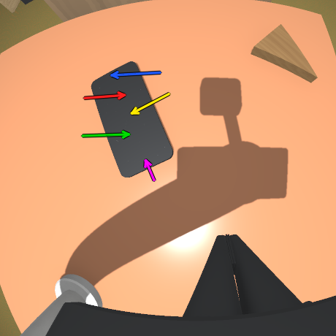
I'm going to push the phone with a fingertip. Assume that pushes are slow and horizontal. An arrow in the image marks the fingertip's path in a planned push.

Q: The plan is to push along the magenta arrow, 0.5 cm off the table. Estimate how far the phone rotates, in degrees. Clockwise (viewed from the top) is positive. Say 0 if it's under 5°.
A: 0
